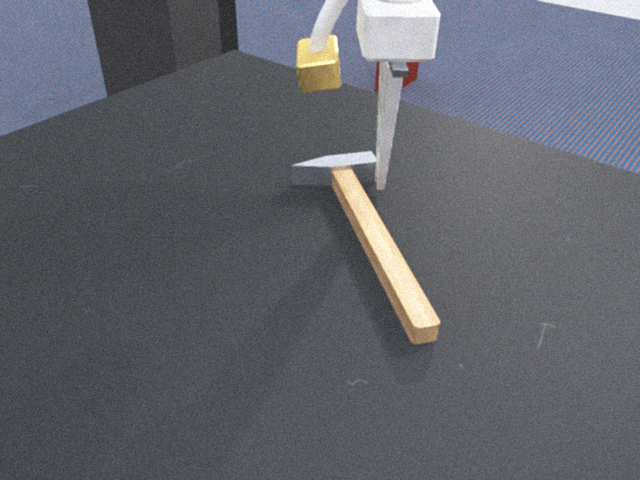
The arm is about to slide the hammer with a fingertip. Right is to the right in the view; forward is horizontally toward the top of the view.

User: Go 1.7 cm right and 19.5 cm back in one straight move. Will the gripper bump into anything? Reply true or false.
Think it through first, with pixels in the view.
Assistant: Path of the gripper's tip: (379, 185) to (429, 343)
Height above the table: 0.7 cm to 0.7 cm
After 9.9 cm, a finger hits the hammer at (398, 250).
Answer: true
